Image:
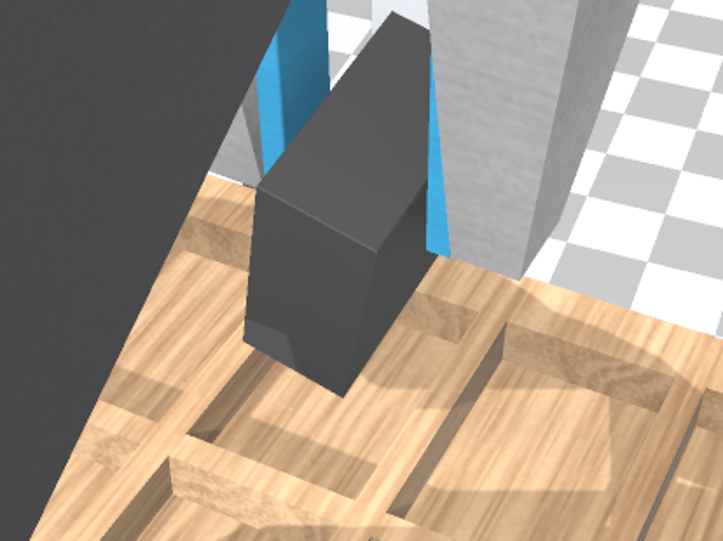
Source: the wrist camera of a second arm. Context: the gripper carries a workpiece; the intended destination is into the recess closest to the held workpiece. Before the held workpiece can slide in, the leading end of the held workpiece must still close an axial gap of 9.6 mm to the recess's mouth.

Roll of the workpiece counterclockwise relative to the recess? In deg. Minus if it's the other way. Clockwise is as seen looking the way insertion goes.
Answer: -2
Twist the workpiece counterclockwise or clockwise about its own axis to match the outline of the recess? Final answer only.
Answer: counterclockwise
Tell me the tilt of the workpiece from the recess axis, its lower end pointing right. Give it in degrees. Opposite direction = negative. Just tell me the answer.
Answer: -6
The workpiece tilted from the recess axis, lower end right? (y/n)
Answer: no
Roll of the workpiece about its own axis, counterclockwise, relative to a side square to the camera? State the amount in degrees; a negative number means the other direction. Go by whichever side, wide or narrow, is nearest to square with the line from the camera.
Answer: -20
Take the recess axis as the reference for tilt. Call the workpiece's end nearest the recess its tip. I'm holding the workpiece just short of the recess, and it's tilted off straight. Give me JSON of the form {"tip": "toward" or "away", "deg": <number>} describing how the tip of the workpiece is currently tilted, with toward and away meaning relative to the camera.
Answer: {"tip": "away", "deg": 18}
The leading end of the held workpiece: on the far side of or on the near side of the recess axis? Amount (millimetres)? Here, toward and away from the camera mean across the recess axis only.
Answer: far side, 2.1 mm
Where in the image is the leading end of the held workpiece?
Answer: (350, 286)
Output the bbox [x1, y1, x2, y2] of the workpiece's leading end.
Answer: [242, 182, 453, 399]
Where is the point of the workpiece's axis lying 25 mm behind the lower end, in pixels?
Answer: (383, 133)
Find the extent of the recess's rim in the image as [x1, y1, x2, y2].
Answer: [185, 260, 479, 500]
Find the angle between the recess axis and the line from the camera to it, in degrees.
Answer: 46 degrees
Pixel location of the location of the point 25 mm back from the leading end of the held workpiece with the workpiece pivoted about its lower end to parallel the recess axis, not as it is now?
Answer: (354, 68)
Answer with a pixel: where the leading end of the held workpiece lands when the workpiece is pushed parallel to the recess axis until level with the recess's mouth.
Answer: (349, 356)
